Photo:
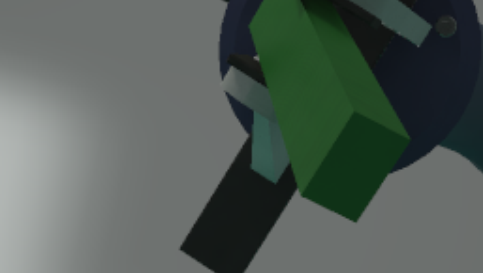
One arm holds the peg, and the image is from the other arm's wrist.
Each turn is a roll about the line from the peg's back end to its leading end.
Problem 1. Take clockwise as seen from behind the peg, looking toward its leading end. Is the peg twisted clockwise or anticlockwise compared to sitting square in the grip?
Clockwise
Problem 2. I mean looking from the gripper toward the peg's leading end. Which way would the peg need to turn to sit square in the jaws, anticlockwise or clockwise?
Anticlockwise
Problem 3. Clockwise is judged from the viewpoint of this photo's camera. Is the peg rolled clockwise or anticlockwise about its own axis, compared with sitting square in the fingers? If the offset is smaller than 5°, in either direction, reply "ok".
ok
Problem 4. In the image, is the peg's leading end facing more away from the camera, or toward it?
Toward
